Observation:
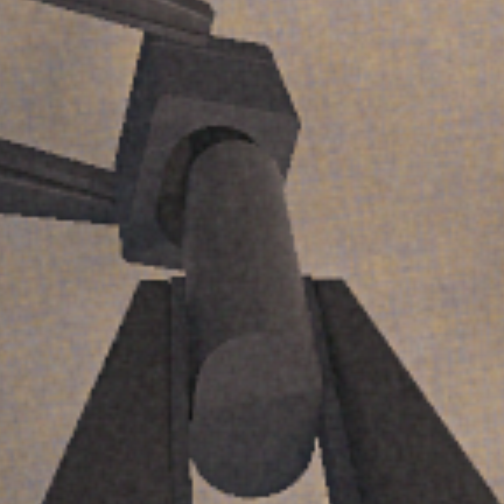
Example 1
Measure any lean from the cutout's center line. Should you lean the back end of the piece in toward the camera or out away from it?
away
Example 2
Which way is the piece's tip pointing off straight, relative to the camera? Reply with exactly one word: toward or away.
away
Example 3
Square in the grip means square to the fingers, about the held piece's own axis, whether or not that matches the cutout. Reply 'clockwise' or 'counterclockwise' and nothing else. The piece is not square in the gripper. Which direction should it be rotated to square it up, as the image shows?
counterclockwise
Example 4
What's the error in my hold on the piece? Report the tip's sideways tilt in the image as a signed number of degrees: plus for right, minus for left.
4°
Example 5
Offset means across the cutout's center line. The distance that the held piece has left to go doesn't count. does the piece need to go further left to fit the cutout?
yes
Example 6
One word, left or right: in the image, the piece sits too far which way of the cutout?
right
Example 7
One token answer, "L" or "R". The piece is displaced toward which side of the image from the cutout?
R
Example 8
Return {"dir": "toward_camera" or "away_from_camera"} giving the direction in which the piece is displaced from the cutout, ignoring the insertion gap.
{"dir": "toward_camera"}
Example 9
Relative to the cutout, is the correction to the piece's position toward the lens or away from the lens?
Away from the lens
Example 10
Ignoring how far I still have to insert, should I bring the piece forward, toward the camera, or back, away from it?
I should bring it back.
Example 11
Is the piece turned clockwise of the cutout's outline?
No.
